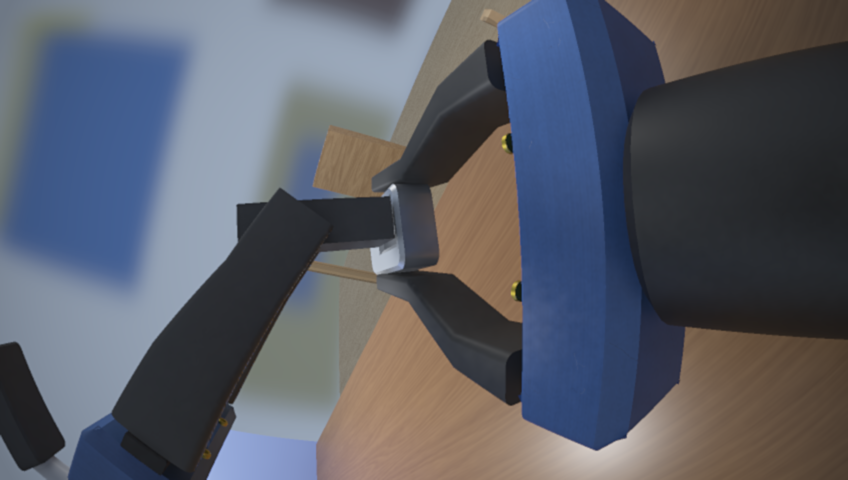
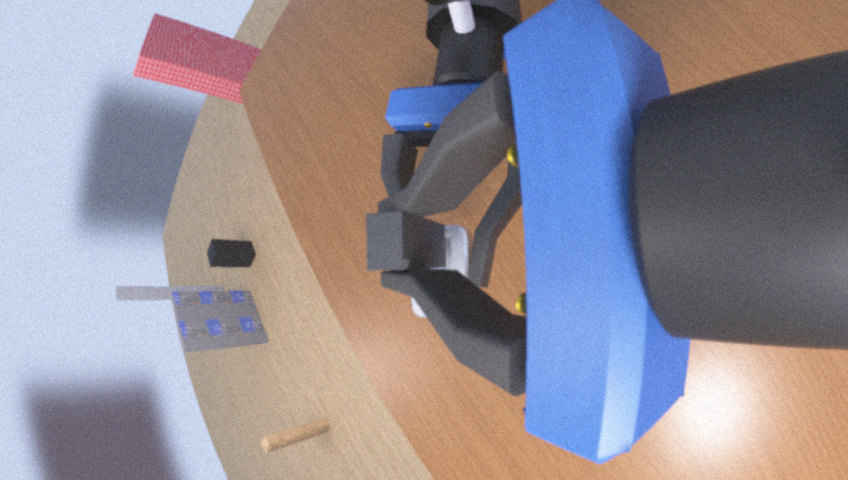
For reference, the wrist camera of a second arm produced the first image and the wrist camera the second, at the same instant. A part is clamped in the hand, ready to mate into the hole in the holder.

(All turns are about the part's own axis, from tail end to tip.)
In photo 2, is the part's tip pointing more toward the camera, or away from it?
away
